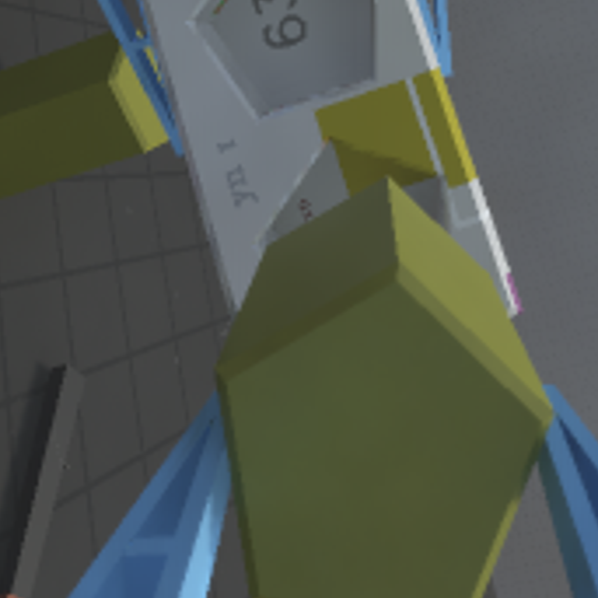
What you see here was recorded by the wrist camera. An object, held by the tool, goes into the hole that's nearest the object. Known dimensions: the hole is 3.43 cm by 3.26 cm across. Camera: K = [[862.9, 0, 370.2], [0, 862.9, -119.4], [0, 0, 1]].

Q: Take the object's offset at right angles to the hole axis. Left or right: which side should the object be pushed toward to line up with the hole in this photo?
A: left
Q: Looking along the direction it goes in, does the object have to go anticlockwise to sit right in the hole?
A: Yes
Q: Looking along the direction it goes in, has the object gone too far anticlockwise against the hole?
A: No
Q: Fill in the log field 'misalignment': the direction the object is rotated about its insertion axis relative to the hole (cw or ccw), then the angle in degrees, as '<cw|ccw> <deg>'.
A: cw 26
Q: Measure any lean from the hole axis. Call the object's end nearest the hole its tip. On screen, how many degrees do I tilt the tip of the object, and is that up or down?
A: 2°, down
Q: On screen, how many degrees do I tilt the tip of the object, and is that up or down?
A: 2°, down
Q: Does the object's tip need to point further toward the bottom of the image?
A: Yes
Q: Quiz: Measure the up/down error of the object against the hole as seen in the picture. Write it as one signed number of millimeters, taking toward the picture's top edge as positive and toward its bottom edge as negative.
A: -1.3 mm
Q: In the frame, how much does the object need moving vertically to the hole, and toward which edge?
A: 1.3 mm, toward the top edge
